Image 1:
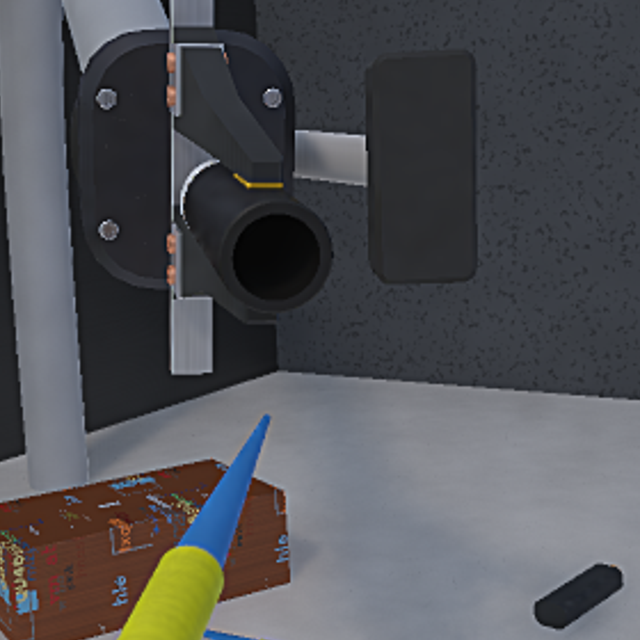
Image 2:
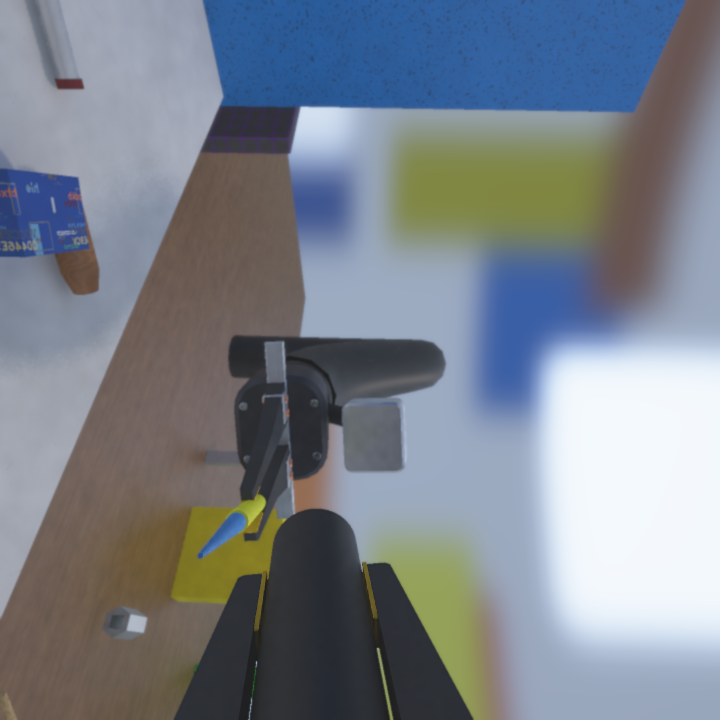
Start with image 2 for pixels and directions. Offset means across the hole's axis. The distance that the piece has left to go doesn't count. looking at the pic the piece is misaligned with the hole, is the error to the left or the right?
to the left

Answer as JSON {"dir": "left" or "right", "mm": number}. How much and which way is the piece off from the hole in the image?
{"dir": "left", "mm": 23.8}

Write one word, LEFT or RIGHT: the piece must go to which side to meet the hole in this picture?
RIGHT

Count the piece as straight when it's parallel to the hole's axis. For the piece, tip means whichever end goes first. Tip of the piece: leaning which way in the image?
Left

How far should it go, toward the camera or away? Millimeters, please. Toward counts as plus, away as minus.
+7.4 mm

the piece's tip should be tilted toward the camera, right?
no
